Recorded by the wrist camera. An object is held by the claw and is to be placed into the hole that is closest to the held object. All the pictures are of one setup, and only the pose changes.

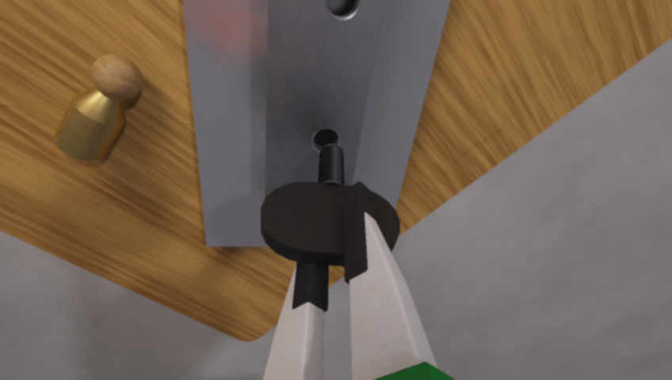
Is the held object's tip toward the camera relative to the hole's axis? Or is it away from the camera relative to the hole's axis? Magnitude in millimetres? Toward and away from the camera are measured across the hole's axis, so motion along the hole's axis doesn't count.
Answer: Away, 1.8 mm
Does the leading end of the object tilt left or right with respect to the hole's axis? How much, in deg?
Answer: Right, 9 degrees

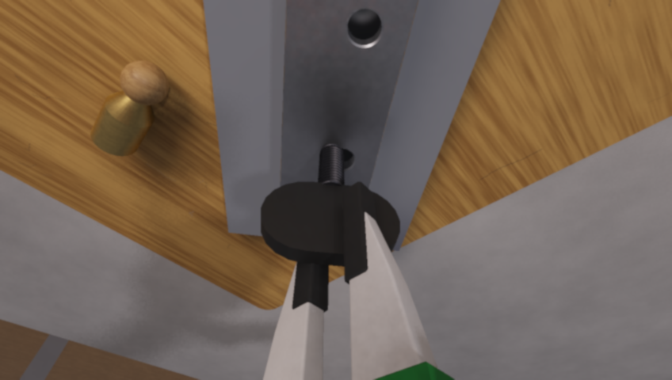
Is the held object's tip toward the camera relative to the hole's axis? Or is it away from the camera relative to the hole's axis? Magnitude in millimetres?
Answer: Toward, 4.7 mm
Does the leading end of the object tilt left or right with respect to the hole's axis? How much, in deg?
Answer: Left, 2 degrees

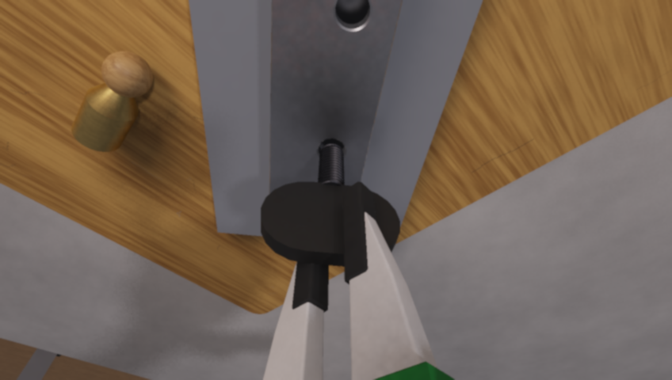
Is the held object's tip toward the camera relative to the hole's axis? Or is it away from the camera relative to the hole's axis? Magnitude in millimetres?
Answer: 0.0 mm
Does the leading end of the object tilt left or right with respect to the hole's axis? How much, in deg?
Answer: 0 degrees

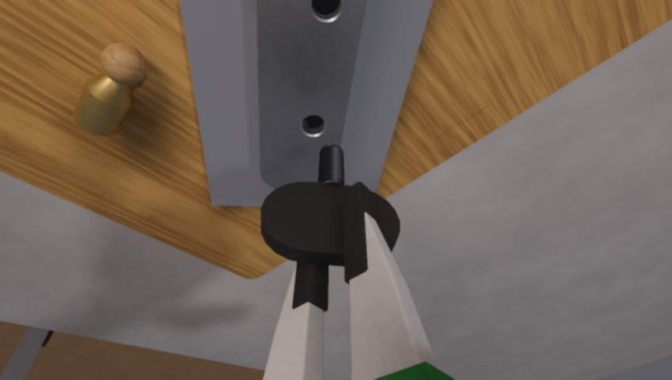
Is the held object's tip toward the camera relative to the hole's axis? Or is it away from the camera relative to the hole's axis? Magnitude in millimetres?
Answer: Toward, 4.6 mm
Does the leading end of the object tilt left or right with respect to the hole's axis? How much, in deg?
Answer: Right, 5 degrees

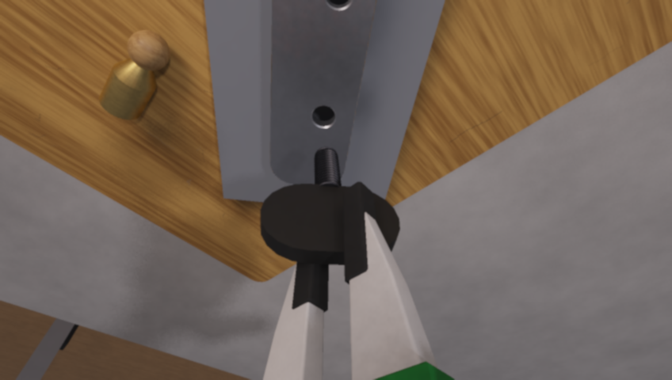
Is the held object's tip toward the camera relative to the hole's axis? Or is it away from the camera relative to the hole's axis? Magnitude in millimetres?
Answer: Away, 0.9 mm
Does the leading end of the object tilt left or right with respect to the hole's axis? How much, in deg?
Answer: Left, 3 degrees
